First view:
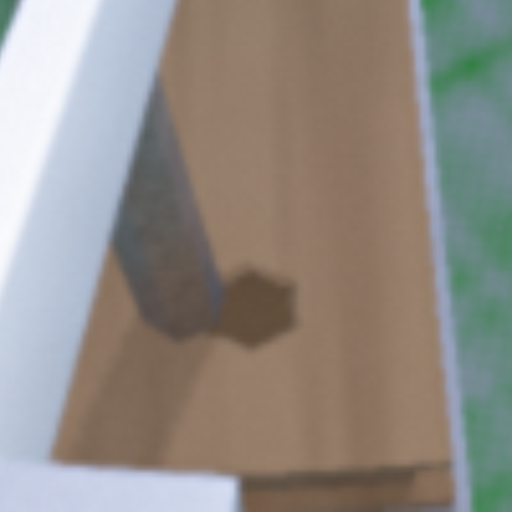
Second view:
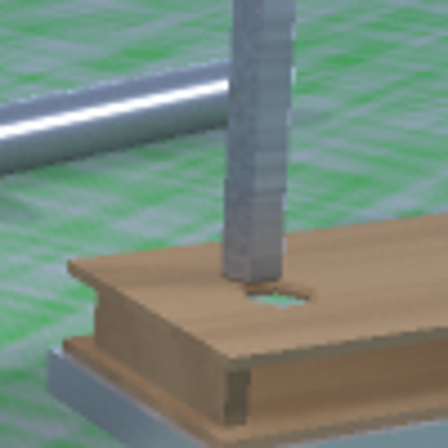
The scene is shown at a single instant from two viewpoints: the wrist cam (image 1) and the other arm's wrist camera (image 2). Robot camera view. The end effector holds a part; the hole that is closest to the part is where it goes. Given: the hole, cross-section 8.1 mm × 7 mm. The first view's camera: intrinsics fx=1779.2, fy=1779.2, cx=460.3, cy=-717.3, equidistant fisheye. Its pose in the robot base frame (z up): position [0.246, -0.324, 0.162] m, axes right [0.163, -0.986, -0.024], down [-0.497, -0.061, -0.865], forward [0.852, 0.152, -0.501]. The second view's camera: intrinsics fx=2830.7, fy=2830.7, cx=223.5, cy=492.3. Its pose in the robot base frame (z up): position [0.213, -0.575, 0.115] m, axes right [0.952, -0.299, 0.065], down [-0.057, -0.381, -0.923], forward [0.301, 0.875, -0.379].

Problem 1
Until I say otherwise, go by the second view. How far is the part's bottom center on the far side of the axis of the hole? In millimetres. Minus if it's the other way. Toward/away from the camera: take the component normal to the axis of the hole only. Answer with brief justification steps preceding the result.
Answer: The second view: bottom at [251, 275], hole at [278, 292]
The first view: bottom at [183, 306], hole at [249, 306]
Let g be the gap along the axis, d the offset away from the second view's camera, and s the offset to the right in the second view
s ≈ -3.2 mm
In the second view it looks 1.7 mm out along the axis: 0.95 g + 0.31 d = 1.7
In the first view it looks -5.7 mm across the axis (right is positive): -0.7 d + 0.71 s = -5.7
Solving: g = 0.2 mm, d = 4.9 mm
=> 4.9
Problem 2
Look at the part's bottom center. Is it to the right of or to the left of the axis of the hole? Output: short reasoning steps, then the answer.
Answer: Bottom at [251, 275], hole at [278, 292]
Gap along the axis ≈ 0.2 mm
Pushed straight in, it lands at [251, 277]
Its miss has a component of 28.0 px to the left
Scale that way ≈ 8.87 px/mm
Offset = 28.0 / 8.87 = 3.2 mm
=> left
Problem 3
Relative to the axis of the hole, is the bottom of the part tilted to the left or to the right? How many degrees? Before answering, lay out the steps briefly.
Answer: Bottom at [251, 275]
20 mm back along its center line: [260, 103]
If it were straight, that would be at [264, 103]
The difference has a component of 4.0 px to the left
At about 9.02 px/mm, that's 4.0 / 9.02 = 0.4 mm
Its top leans asin(0.4 / 20) = 1° that way, so its bottom points to the right
=> right, 1°
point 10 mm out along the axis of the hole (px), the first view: [236, 254]
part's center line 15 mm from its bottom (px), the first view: [155, 229]
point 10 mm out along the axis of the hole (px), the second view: [285, 207]
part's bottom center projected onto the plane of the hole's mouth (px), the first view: [183, 307]
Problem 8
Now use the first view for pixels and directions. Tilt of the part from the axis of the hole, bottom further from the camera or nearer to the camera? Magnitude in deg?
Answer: further, 1°
